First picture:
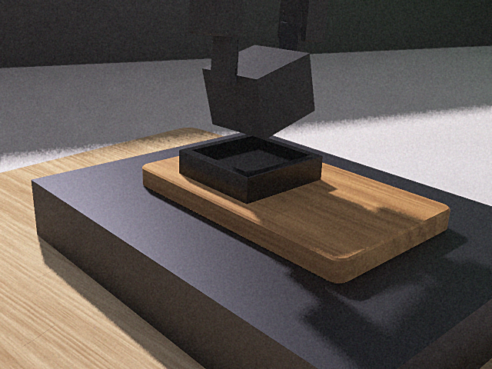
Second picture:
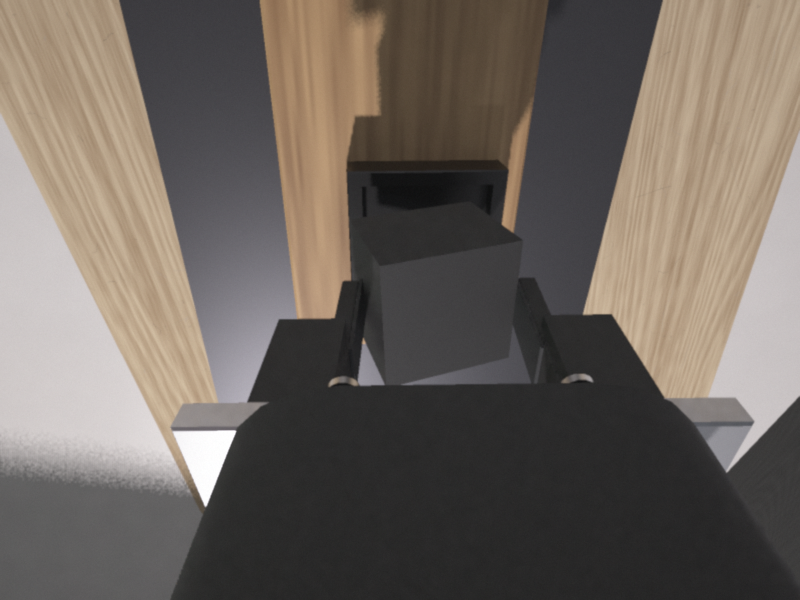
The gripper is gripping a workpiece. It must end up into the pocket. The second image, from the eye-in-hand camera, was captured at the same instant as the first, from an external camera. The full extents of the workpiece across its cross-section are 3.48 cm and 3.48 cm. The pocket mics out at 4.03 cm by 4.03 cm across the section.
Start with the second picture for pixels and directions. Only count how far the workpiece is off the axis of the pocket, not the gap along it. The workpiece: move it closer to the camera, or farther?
Farther
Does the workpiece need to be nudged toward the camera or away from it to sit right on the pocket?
Away from it
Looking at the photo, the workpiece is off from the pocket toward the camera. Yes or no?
Yes
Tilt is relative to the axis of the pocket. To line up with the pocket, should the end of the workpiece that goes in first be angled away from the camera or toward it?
away
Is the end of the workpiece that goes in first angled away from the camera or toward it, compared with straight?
toward
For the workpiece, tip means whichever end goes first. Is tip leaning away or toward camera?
toward
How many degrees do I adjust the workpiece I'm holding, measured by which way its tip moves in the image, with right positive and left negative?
12°
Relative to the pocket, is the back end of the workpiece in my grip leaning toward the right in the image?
Yes
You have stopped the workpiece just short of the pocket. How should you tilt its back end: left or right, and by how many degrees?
Left, 12°
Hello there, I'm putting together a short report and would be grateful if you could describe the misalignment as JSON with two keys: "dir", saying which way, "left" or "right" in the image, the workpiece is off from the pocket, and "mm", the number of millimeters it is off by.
{"dir": "left", "mm": 5.7}
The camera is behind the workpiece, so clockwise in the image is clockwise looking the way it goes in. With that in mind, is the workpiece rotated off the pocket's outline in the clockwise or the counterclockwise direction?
It's rotated off in the counterclockwise direction.
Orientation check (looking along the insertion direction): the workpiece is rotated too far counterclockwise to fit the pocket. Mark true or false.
True
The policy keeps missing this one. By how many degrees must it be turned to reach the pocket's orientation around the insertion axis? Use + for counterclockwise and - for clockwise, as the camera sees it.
-2°
